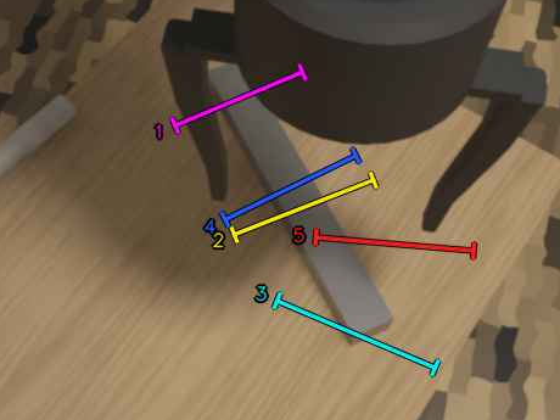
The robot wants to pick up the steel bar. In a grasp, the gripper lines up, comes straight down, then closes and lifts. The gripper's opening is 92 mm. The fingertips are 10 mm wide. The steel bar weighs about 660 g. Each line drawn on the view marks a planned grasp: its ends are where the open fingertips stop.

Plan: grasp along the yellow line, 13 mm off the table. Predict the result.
It's held firmly, and lifts cleanly.
